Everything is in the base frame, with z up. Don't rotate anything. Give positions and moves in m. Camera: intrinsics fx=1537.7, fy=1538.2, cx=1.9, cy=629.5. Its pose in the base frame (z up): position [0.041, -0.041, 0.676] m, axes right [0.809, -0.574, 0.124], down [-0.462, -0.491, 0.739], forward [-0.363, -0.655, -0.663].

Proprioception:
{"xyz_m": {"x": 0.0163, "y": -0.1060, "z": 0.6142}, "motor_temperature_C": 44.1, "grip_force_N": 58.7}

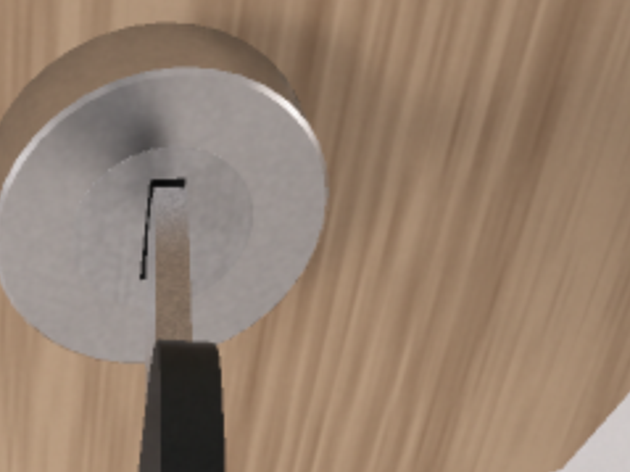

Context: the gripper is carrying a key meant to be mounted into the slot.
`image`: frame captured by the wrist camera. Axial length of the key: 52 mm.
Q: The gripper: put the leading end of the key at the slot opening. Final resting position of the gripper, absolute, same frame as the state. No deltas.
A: {"x": 0.0151, "y": -0.1084, "z": 0.6119}
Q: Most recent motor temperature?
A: 44.1 C
